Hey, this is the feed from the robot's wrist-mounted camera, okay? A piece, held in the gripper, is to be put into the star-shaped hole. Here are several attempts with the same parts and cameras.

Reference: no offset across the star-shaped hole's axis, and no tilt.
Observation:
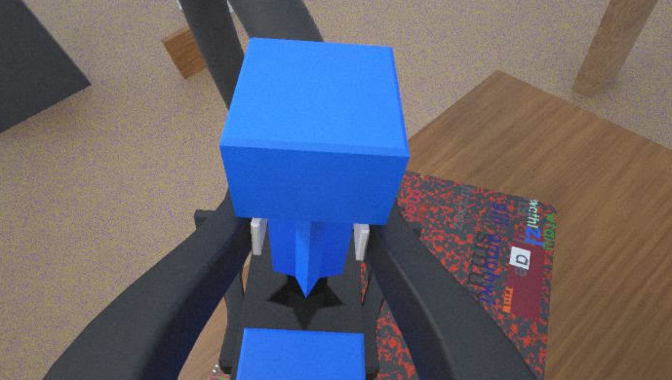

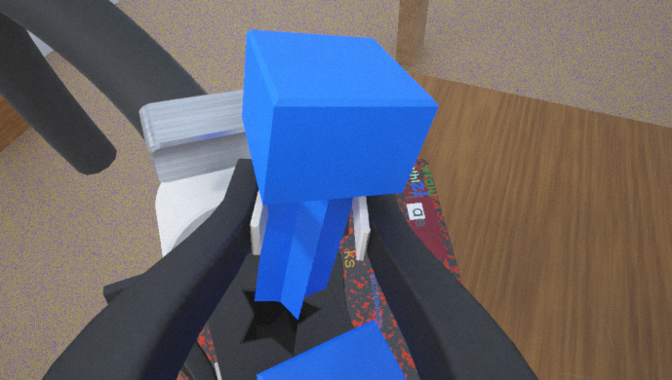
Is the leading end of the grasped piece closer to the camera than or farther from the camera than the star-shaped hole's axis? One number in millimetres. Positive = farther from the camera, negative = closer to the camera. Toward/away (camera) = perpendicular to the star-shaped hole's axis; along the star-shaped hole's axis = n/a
-0.3
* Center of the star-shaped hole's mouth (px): [278, 311]

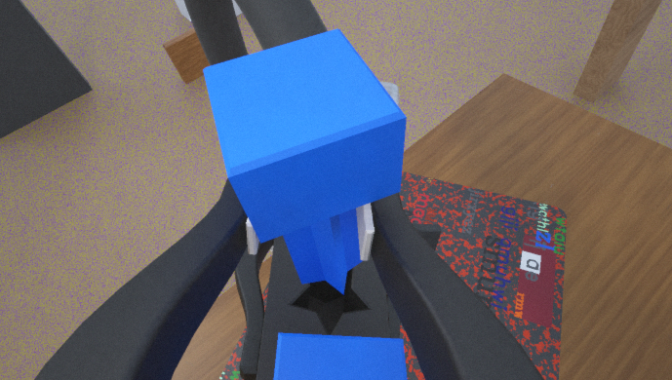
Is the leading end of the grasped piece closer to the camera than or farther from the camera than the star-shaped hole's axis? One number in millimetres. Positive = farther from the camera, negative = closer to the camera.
2.4
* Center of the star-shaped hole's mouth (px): [330, 292]

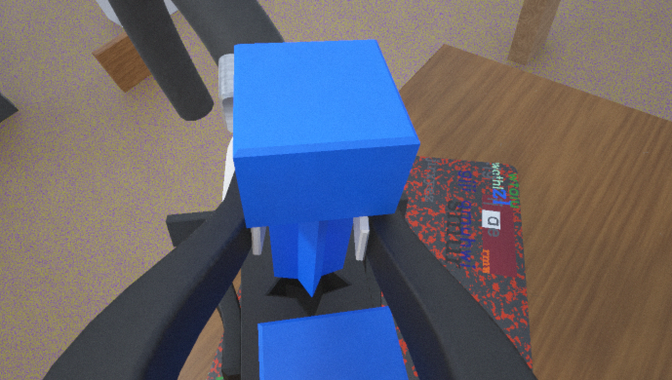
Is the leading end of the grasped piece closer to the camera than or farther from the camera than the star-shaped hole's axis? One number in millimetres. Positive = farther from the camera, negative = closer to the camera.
0.3
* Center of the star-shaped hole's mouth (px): [307, 275]

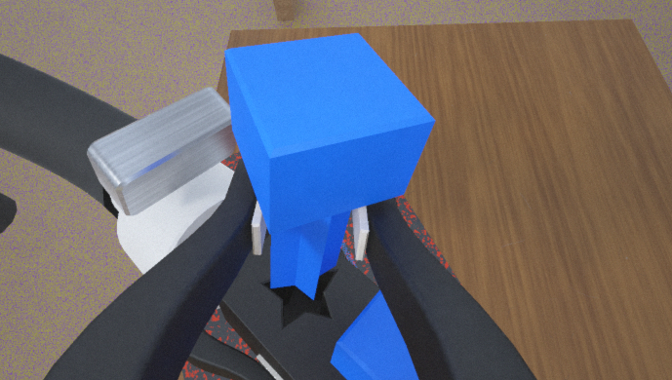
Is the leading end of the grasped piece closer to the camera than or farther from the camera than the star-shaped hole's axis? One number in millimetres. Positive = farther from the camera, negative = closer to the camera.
-2.0
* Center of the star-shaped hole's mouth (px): [302, 288]

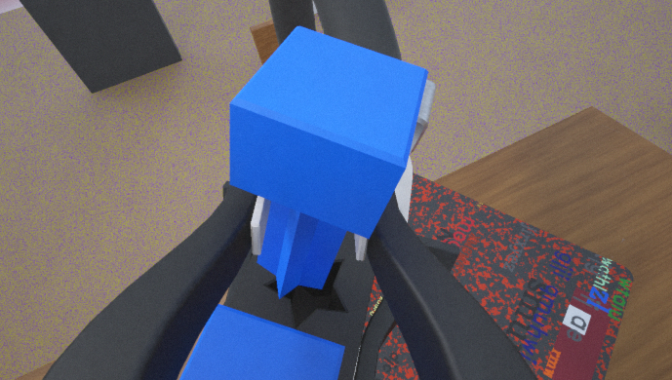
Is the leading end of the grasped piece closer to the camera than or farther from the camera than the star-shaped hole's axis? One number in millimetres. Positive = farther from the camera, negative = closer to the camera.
1.8
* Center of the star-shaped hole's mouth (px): [309, 284]

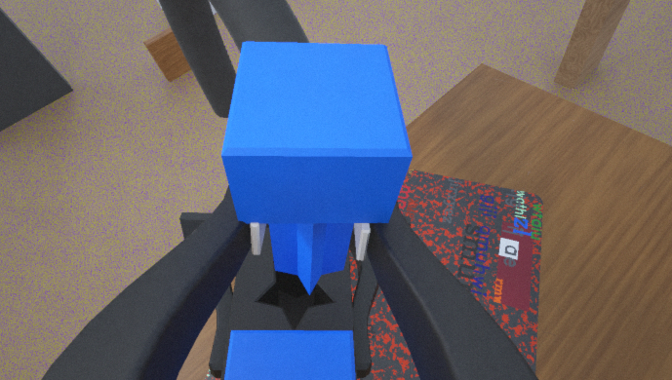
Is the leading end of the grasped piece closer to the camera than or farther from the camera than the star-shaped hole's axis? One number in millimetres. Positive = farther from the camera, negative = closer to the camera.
1.3
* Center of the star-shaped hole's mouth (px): [295, 288]

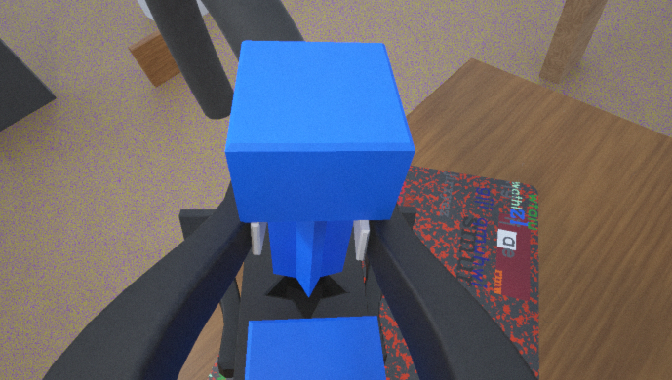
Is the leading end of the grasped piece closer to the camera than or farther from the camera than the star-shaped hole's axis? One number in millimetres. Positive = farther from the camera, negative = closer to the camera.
0.0
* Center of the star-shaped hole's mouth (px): [306, 280]
